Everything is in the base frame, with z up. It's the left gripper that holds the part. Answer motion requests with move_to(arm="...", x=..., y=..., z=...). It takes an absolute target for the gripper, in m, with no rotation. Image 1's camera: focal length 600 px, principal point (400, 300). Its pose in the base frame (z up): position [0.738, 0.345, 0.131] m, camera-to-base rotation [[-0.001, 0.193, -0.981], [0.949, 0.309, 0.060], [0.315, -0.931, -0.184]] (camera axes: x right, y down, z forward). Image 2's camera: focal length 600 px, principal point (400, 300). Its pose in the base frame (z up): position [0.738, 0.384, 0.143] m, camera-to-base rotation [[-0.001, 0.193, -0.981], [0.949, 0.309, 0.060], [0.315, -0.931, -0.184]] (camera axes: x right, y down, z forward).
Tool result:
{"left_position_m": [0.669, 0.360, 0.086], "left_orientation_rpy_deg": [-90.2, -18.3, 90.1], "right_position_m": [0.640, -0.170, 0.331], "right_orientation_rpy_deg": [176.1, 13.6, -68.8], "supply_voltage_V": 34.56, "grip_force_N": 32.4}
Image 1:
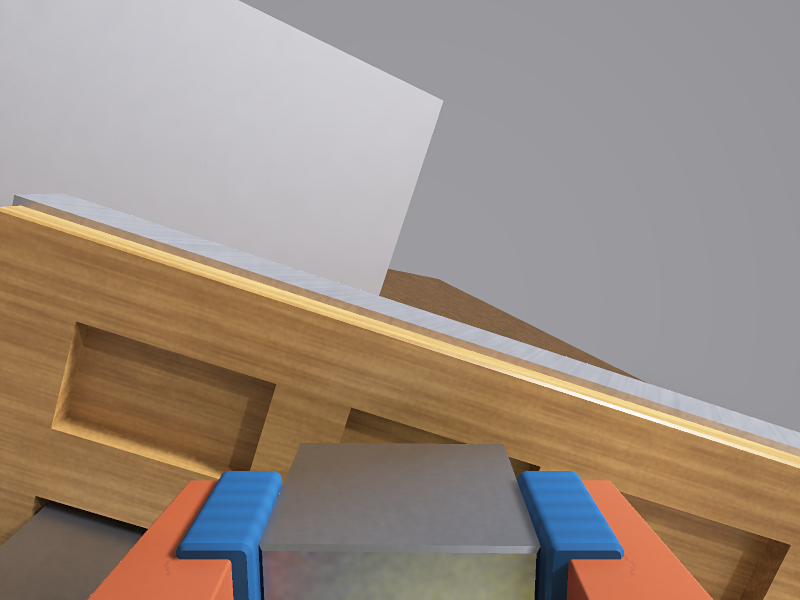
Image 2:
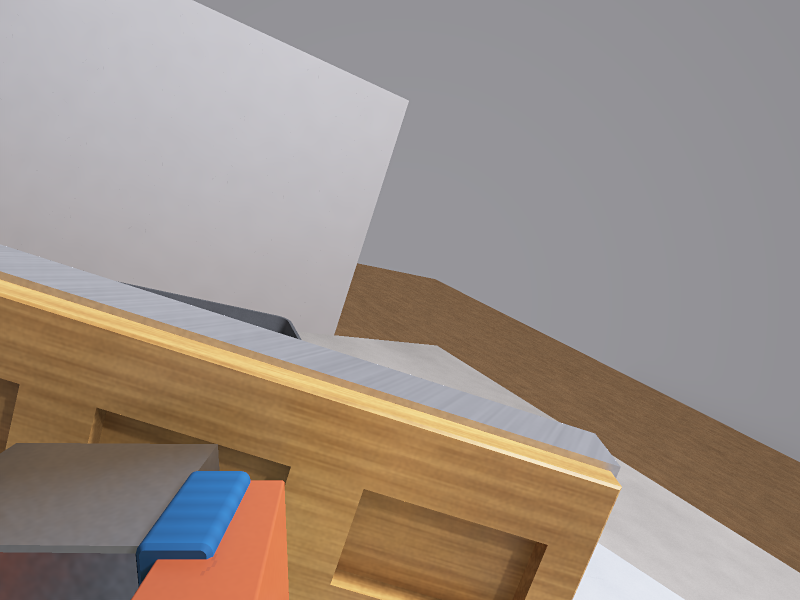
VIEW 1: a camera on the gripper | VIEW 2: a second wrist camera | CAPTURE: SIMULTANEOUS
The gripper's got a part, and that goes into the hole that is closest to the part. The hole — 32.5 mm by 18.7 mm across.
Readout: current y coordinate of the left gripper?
0.360
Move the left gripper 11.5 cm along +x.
move_to(arm="left", x=0.784, y=0.360, z=0.086)
